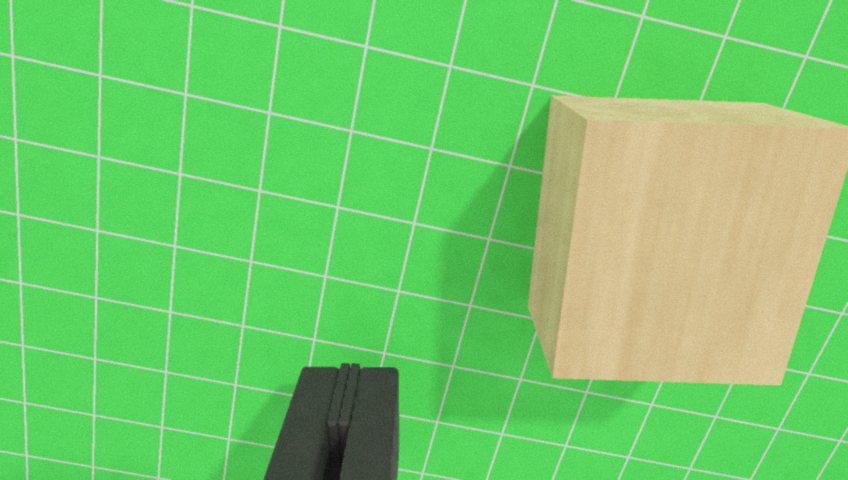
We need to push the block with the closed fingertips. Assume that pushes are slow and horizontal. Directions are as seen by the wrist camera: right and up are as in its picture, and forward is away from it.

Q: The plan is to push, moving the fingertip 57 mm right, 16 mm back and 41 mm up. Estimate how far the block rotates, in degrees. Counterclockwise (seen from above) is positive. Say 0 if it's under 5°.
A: 0

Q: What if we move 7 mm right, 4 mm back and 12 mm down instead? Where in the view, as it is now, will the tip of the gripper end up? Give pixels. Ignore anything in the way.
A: (382, 464)
